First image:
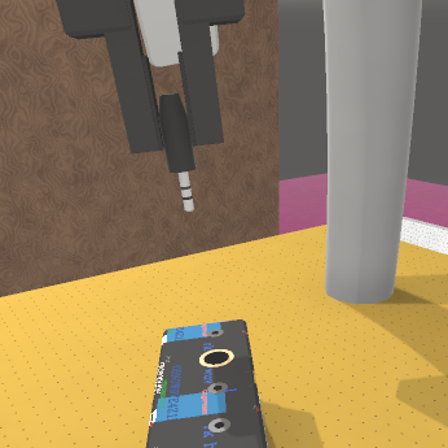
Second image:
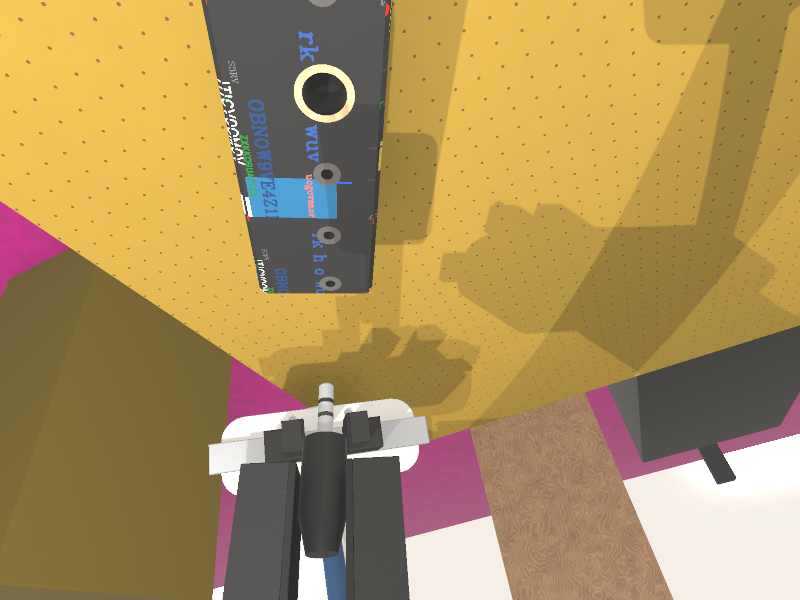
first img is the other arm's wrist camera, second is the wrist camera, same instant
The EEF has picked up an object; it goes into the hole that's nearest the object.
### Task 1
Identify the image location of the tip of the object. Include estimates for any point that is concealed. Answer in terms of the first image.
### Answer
(189, 210)

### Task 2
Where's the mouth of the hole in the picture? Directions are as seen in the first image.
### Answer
(217, 388)

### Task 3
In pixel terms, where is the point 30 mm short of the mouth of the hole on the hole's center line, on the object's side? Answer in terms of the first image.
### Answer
(207, 330)

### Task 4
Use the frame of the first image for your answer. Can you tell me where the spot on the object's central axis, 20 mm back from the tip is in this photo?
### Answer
(179, 151)

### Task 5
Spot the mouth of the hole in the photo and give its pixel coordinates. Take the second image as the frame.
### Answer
(327, 174)

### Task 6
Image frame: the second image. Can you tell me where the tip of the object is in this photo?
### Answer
(326, 385)

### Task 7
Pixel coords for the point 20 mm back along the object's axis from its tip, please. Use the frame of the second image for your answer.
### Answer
(324, 467)

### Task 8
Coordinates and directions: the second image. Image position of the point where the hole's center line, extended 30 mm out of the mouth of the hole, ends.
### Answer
(324, 234)

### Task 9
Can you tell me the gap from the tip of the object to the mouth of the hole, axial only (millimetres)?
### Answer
80.3

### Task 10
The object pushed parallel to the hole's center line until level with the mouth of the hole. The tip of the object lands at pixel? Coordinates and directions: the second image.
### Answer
(331, 179)

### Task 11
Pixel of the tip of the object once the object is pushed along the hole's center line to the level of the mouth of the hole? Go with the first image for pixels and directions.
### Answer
(221, 389)

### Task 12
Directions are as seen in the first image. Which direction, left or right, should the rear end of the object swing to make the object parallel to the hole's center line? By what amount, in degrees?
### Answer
0°

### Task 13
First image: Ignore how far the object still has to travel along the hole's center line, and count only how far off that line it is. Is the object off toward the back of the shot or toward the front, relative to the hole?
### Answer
Toward the front

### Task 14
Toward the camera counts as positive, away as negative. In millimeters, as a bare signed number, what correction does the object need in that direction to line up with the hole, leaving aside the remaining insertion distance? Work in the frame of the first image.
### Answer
-2.1

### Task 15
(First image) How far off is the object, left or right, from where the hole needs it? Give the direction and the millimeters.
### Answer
1.4 mm right

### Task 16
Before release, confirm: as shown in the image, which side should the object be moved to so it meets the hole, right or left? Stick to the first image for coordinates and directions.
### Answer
Left

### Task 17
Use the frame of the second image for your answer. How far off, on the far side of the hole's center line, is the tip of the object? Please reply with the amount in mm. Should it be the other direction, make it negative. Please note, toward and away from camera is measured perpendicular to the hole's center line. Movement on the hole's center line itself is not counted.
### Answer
1.9

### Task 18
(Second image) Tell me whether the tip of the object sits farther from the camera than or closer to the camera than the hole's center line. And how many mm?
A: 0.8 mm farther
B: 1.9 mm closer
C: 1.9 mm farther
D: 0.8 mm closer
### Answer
C
